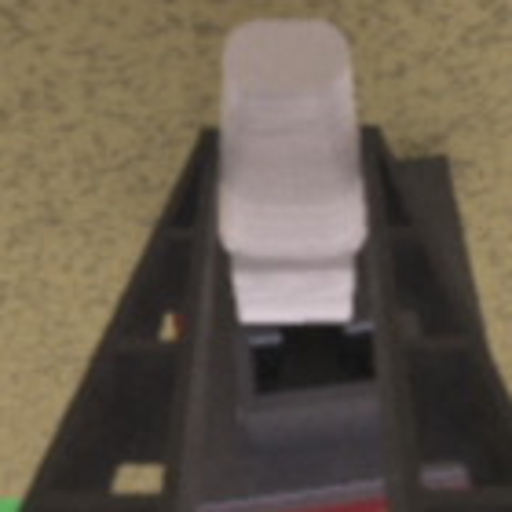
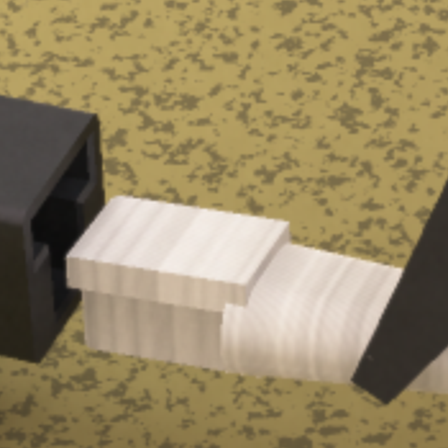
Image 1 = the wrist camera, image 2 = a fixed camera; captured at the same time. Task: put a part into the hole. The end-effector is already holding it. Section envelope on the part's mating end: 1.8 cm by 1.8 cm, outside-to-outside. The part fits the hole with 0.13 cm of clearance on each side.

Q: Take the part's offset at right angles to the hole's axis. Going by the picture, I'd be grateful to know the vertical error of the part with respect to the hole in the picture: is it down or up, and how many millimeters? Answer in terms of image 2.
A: Down, 4.9 mm
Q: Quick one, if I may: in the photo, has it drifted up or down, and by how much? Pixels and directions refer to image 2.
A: Down, 4.9 mm
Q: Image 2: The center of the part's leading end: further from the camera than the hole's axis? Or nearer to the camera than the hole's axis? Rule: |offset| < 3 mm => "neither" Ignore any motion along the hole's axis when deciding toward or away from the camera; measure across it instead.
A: Further
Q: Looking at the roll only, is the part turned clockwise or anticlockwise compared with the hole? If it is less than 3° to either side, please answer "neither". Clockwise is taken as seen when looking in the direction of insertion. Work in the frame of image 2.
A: Clockwise
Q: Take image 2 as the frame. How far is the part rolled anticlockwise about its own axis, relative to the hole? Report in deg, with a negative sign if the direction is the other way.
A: -6.7
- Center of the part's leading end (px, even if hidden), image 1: (295, 267)
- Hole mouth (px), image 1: (310, 318)
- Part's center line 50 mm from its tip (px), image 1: (290, 151)
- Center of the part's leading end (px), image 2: (92, 279)
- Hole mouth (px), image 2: (67, 238)
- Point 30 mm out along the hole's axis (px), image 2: (266, 280)
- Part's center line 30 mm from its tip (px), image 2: (290, 311)
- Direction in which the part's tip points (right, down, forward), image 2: [-0.94, -0.15, 0.30]
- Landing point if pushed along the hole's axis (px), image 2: (75, 276)
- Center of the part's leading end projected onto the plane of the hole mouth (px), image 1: (295, 272)
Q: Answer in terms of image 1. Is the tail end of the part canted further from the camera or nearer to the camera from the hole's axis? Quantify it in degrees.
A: Nearer, 2.5°
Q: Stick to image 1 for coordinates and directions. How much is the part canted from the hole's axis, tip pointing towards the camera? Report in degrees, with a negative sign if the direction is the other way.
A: -2.5
